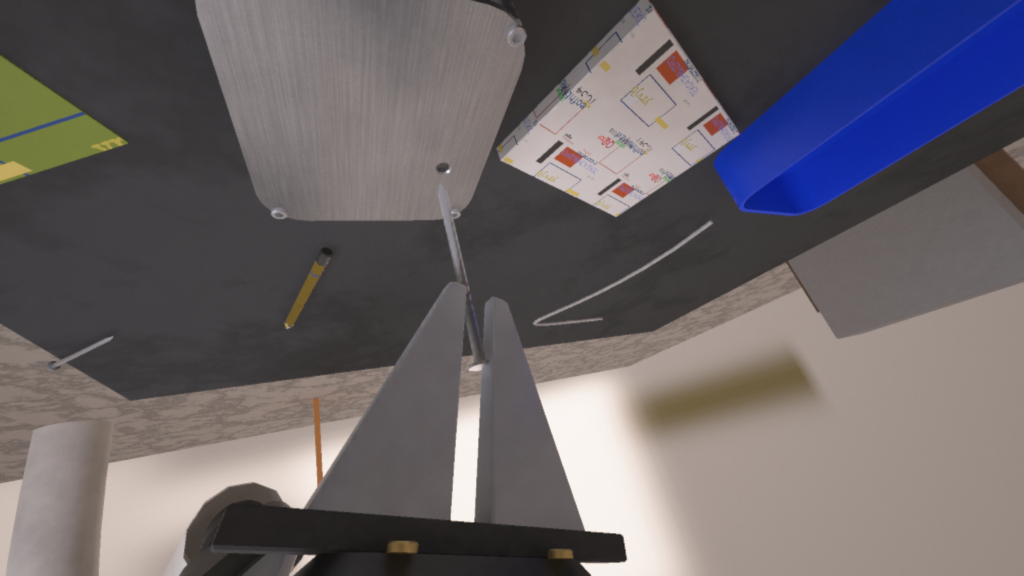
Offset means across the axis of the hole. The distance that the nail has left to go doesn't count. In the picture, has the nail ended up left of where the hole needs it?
Yes

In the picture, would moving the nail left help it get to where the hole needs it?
No

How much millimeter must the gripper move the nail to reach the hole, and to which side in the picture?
2 mm to the right

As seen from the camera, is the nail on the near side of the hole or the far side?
near

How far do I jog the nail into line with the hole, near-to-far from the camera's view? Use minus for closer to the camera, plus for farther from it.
+3 mm

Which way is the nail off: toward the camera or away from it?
Toward the camera, 3 mm.
